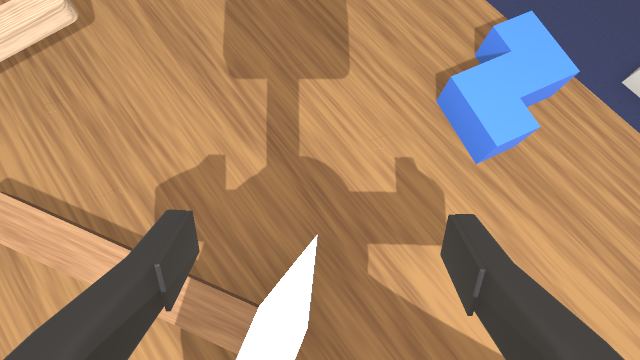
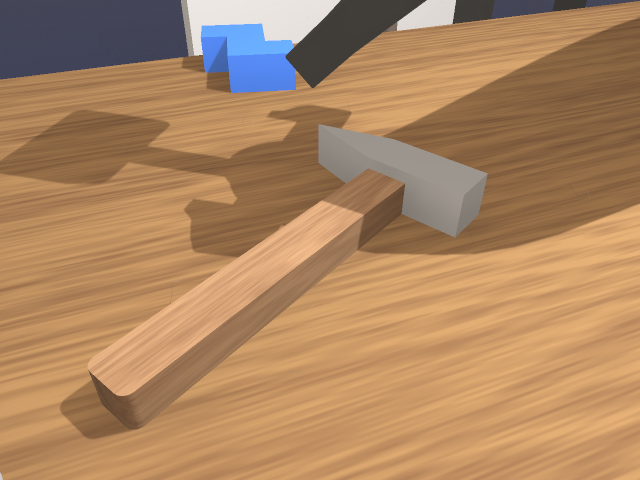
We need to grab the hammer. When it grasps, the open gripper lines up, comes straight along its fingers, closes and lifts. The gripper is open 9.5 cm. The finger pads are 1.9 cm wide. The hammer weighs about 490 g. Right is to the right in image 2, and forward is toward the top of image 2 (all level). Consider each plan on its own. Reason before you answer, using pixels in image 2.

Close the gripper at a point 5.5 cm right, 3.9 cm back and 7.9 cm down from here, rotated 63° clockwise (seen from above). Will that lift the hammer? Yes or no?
Open fingertips: (347, 204) and (508, 191)
Their height above the table: 0.1 cm
Way in: a finger hits the hammer at (343, 211).
Answer: No

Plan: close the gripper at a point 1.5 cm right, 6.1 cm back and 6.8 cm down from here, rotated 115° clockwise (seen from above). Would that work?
Open fingertips: (298, 171) and (439, 242)
Their height above the table: 1.2 cm
Way in: clear.
The fingers overlap it by 2.1 cm from their tips.
Width at the pads: 2.4 cm
Once gripped, the pads press on it head-on.
Weight: about 490 g
Center of mass: (393, 186)
The pads can hold that.
Answer: Yes.
